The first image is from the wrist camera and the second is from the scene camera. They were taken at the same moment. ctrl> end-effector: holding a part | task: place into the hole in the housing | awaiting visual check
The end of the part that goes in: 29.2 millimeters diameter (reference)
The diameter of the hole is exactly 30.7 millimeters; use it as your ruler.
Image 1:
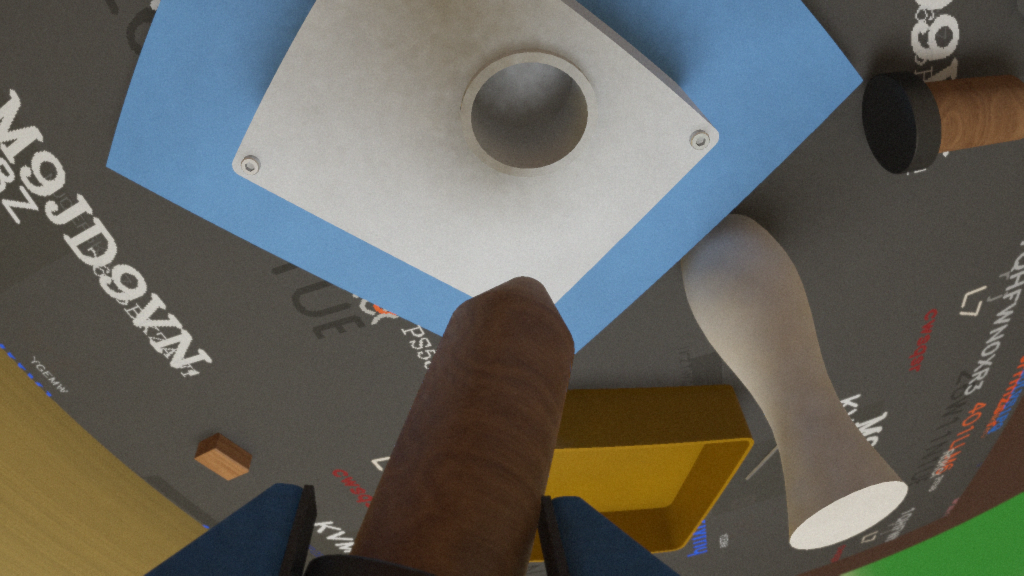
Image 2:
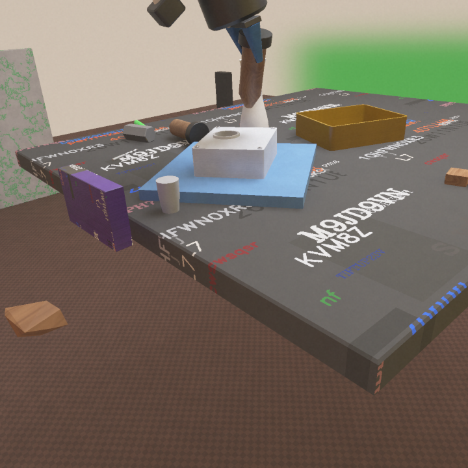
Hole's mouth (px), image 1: x=529, y=117
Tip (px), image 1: x=526, y=293
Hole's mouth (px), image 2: x=226, y=133
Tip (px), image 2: x=248, y=106
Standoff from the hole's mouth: 32.0 mm
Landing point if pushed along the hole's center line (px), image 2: x=249, y=130
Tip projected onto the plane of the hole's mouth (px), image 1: x=517, y=221
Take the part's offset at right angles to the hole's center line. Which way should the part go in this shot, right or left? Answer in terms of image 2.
It should go left.
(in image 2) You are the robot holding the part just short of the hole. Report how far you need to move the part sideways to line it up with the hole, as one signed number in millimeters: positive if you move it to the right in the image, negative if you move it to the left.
-31.1 mm
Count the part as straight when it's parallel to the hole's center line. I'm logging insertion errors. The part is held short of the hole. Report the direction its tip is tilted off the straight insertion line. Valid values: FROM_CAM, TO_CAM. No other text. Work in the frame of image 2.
FROM_CAM
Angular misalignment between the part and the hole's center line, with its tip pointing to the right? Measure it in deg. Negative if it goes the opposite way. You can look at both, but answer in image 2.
-6
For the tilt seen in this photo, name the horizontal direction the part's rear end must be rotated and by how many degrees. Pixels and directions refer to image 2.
Left, 6°
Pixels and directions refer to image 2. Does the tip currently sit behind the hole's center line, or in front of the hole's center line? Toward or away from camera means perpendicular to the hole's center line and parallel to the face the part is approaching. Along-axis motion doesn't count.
Behind
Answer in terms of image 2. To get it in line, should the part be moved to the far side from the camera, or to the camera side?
To the camera side, 10.2 mm.
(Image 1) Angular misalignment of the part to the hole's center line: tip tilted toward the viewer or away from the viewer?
Away
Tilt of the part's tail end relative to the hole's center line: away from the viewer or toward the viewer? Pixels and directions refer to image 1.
Toward
